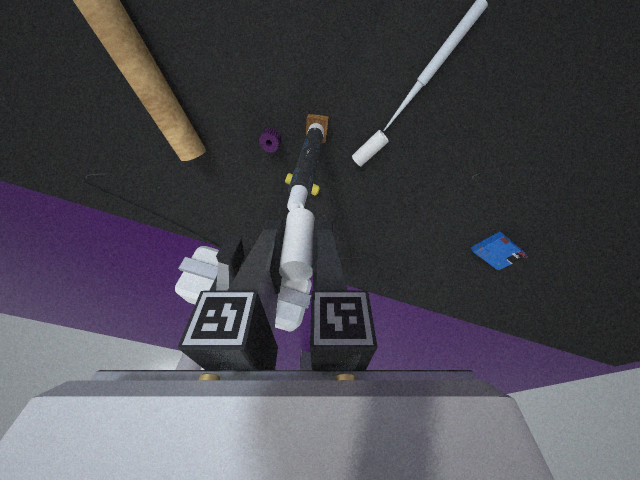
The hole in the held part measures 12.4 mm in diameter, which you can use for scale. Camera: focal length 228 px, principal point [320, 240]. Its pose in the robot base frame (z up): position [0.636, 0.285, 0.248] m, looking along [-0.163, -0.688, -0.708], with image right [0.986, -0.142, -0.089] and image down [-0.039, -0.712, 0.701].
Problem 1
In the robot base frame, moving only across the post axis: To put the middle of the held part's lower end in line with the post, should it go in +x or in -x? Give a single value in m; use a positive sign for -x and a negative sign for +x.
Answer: 0.005
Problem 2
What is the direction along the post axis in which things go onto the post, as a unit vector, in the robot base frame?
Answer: [0.00, 0.00, -1.00]
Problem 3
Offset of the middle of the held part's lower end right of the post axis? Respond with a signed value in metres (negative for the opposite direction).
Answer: 0.005
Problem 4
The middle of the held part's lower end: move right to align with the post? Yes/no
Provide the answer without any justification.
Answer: no
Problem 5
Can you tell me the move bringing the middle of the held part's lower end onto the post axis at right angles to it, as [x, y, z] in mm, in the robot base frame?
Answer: [-5.1, -0.2, 0.0]
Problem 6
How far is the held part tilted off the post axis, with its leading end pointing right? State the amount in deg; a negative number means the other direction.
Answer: -5
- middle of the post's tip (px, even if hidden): [292, 218]
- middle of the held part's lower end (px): [300, 218]
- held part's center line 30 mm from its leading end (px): [297, 260]
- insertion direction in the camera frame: [0.09, -0.70, 0.71]
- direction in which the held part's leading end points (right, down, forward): [0.00, -0.72, 0.70]
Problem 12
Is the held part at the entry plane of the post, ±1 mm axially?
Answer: yes
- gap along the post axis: 0.001 m
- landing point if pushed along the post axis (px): [301, 217]
